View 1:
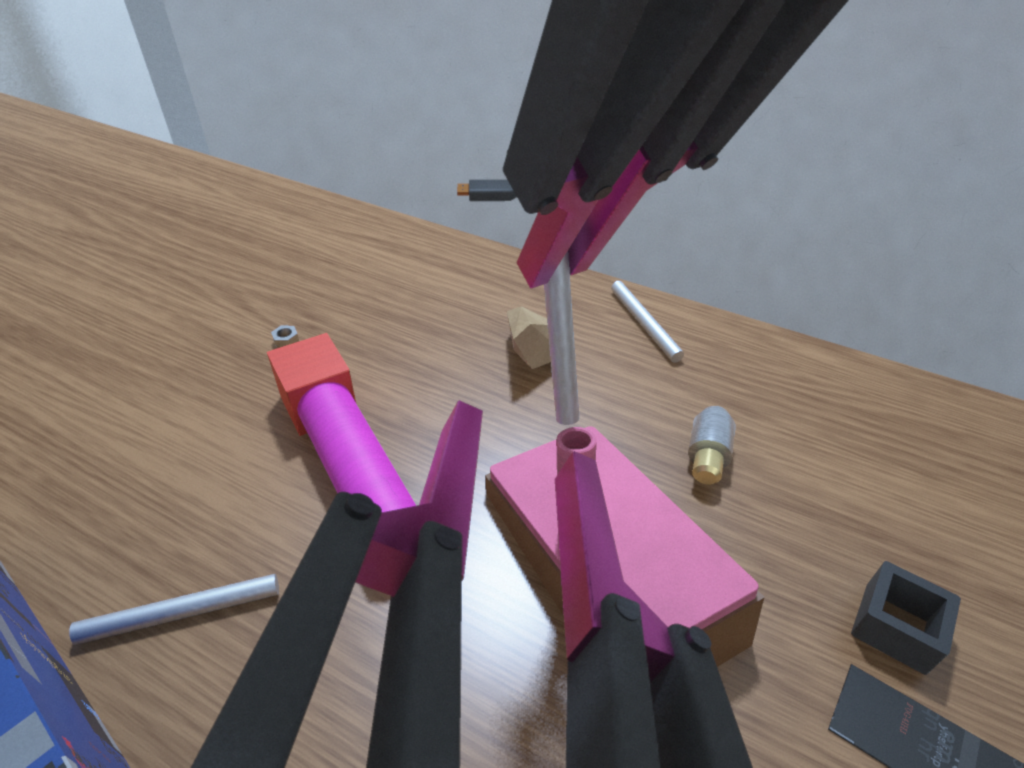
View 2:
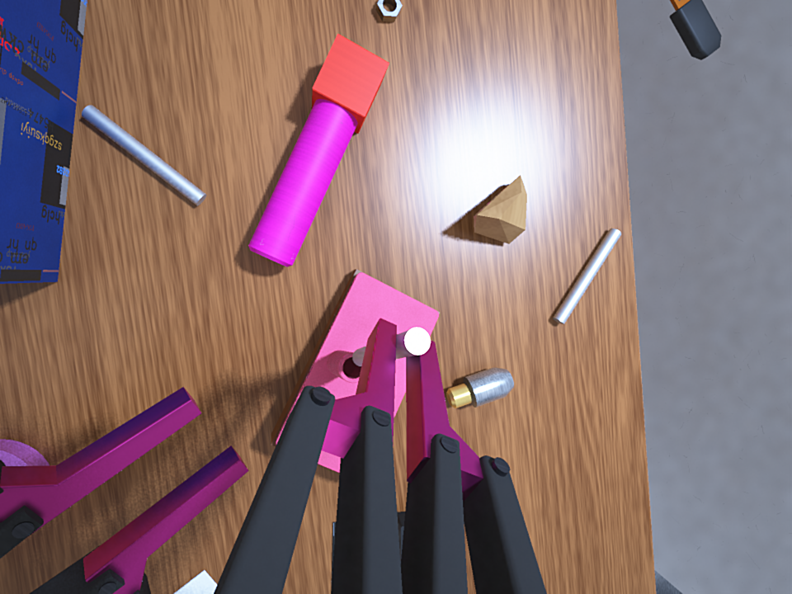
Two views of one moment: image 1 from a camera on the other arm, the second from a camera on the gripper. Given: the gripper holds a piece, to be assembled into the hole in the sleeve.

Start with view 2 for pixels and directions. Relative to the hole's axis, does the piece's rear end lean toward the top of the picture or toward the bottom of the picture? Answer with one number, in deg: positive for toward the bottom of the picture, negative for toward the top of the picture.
-6
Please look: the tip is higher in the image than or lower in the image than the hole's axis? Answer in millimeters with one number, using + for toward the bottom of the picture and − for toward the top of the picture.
-5
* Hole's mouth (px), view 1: [576, 438]
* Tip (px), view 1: [567, 418]
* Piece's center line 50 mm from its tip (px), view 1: [556, 281]
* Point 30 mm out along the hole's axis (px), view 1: [576, 366]
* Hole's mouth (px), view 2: [353, 367]
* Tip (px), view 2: [361, 357]
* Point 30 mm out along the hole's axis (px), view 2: [366, 372]
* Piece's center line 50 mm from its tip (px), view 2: [395, 347]
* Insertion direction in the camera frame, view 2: [-0.26, 0.09, 0.96]
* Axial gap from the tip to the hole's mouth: 5 mm
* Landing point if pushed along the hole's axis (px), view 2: [359, 356]
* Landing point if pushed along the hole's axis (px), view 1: [567, 429]
